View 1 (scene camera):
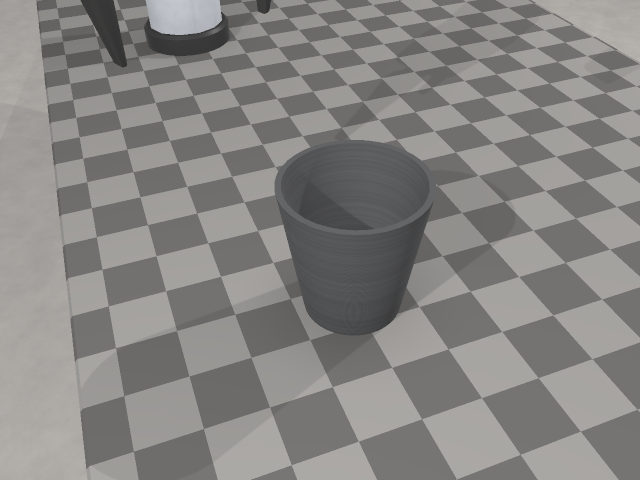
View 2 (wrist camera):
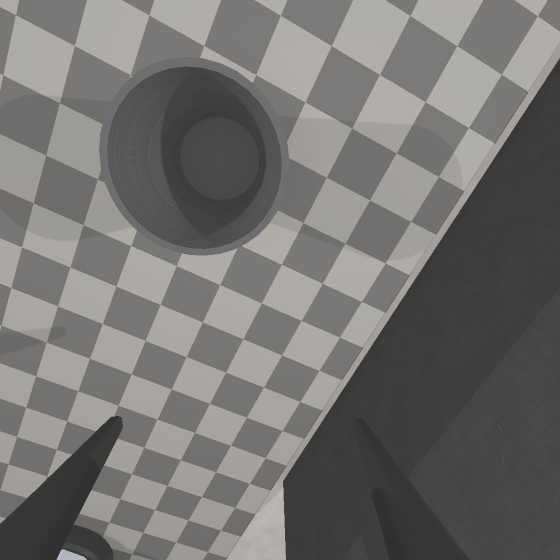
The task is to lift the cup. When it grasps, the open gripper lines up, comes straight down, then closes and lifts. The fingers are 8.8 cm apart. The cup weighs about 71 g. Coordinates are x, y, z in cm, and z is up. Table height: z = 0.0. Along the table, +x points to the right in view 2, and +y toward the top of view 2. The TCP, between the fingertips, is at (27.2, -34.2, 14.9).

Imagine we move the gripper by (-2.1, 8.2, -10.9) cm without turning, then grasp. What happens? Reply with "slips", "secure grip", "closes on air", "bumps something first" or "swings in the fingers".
secure grip
